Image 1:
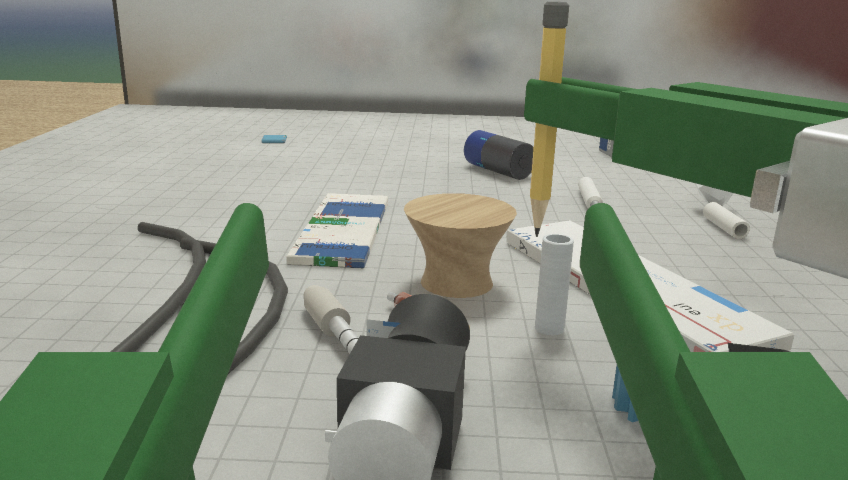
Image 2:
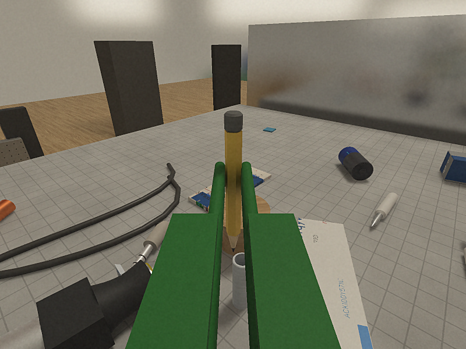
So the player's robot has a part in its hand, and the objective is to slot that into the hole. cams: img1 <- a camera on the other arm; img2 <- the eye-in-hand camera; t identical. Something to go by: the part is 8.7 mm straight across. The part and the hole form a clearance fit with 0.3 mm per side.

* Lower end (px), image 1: x=536, y=236
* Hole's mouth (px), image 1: x=558, y=238
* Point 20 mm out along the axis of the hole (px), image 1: x=563, y=188
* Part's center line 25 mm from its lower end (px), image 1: x=542, y=174
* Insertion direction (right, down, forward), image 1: [-0.03, 0.94, 0.35]
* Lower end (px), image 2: x=233, y=251
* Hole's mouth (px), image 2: x=242, y=259
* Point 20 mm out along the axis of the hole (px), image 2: x=243, y=233
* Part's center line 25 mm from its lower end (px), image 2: x=233, y=219
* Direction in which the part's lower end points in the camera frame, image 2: [0.00, 0.88, 0.47]
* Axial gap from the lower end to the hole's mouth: 0.1 mm
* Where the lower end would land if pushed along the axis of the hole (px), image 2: x=233, y=251
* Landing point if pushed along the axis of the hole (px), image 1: x=536, y=236
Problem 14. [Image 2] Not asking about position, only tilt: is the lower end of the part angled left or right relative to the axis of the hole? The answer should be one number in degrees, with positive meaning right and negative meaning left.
0
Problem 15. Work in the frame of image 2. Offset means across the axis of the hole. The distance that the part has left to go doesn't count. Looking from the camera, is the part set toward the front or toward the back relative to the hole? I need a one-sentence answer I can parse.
It is set toward the back.
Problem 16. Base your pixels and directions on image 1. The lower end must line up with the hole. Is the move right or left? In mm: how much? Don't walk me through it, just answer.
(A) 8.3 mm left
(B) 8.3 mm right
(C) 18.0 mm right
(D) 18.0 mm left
B
